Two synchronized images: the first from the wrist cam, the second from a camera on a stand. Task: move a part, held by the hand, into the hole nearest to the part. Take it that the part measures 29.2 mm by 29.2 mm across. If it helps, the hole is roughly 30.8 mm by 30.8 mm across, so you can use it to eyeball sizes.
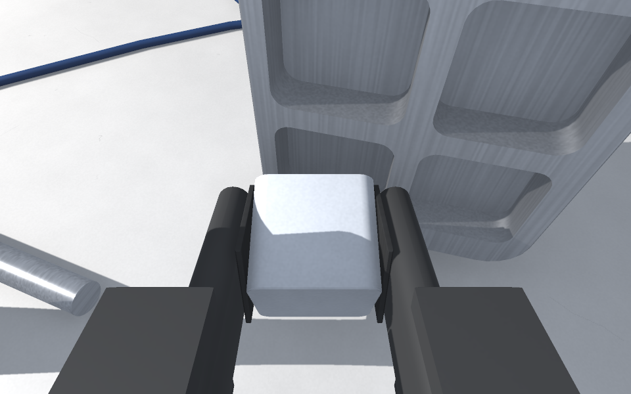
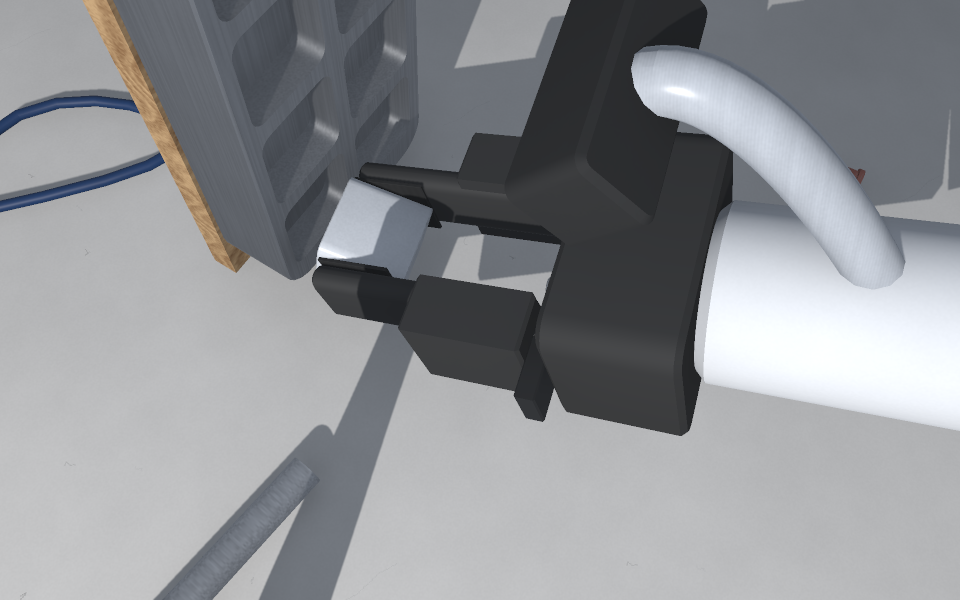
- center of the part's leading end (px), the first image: [314, 201]
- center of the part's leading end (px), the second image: [333, 231]
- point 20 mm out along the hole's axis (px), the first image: [313, 236]
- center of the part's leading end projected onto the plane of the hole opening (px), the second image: [315, 220]

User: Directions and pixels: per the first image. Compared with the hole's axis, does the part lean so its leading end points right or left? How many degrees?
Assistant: 15 deg left

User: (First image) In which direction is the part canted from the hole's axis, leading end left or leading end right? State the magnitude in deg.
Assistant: 15 deg left

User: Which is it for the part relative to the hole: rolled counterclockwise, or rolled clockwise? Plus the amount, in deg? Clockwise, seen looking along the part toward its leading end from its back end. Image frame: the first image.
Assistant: 0 deg
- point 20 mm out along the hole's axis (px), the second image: [370, 238]
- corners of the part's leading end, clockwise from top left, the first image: [252, 173], [375, 173], [362, 223], [265, 223]
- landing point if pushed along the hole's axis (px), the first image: [320, 181]
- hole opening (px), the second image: [319, 208]
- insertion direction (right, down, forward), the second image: [-0.85, -0.49, 0.18]

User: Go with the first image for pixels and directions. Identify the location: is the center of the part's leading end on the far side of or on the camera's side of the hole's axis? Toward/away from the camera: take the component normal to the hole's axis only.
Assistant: far side
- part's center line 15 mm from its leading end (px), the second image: [376, 247]
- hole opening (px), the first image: [331, 175]

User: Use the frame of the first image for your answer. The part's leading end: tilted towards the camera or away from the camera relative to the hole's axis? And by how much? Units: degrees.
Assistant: 7 deg towards

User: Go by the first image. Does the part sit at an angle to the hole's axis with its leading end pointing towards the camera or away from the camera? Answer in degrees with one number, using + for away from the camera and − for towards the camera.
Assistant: -7
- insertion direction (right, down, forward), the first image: [0.24, -0.78, 0.58]

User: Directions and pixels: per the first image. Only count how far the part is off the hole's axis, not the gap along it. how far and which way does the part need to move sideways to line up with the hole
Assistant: 2.4 mm right

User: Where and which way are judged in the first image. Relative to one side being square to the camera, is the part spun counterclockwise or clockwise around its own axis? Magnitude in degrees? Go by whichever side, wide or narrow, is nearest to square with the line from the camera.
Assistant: 0 deg
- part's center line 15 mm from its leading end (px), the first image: [314, 253]

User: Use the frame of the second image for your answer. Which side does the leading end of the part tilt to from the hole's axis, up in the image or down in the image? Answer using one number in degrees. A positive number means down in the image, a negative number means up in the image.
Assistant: 9

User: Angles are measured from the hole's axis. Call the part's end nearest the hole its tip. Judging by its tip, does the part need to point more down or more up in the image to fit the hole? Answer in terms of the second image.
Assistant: up
